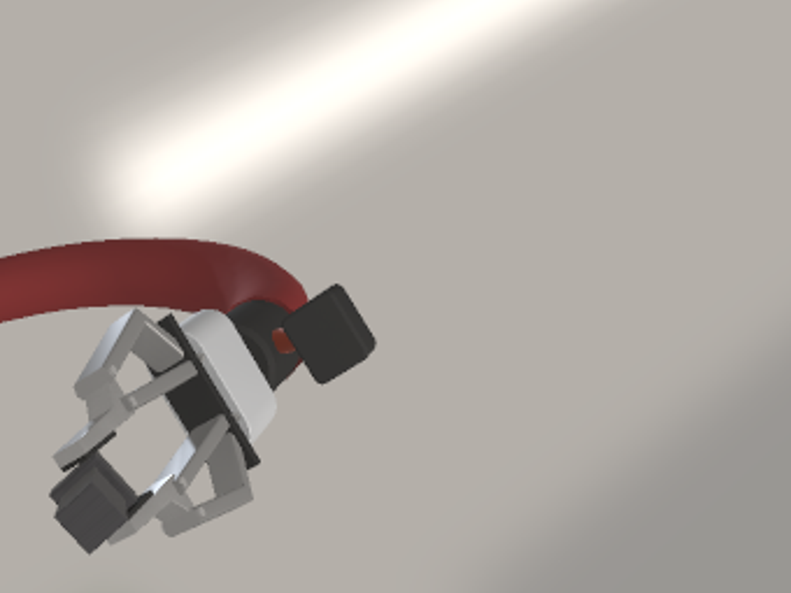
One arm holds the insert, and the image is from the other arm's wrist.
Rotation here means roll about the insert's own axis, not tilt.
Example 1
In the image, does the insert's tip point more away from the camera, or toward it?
toward
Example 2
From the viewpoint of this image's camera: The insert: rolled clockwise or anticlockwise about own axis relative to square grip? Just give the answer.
anticlockwise
